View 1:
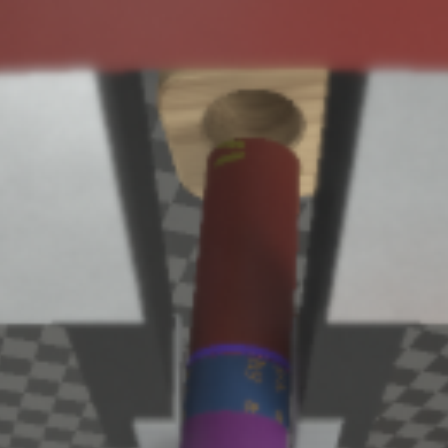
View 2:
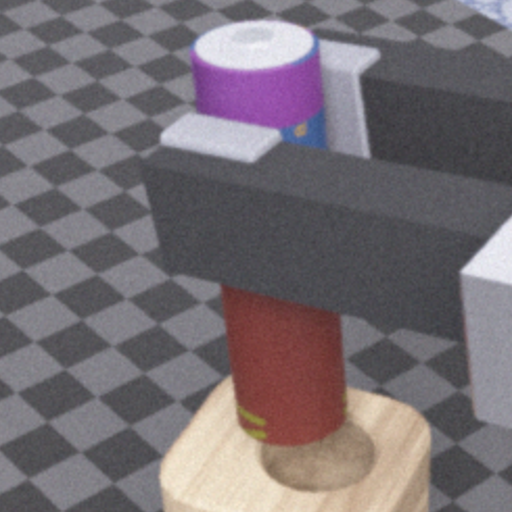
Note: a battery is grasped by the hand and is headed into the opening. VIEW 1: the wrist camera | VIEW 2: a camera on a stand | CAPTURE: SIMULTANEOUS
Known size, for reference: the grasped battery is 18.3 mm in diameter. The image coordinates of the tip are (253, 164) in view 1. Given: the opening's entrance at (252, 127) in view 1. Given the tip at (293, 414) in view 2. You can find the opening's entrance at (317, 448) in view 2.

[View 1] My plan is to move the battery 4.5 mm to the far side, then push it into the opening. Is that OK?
Not yet. That move goes the wrong way. Swing the battery's back end 4° right and 6° to the near side, pivoting on its tip. Move the battery 4.5 mm to the near side. Then guide it straight in.
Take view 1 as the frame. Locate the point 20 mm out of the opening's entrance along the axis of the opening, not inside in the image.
(253, 204)
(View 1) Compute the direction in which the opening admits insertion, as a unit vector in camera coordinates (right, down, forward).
[0.00, -0.89, 0.45]
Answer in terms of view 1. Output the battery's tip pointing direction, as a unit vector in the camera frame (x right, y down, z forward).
[0.06, -0.93, 0.35]
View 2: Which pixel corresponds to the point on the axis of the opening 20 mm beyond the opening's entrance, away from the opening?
(315, 357)
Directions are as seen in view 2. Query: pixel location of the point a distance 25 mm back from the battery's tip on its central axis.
(279, 285)
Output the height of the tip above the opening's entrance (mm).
5.8
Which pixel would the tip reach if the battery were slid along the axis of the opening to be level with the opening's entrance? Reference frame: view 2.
(294, 440)
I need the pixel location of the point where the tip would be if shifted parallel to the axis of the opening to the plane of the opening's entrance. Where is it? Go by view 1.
(253, 142)
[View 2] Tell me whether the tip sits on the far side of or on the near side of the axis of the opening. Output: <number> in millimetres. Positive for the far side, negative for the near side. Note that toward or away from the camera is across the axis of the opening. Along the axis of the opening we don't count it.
2.3
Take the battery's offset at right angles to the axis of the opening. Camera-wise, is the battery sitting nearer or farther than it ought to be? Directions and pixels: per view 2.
farther
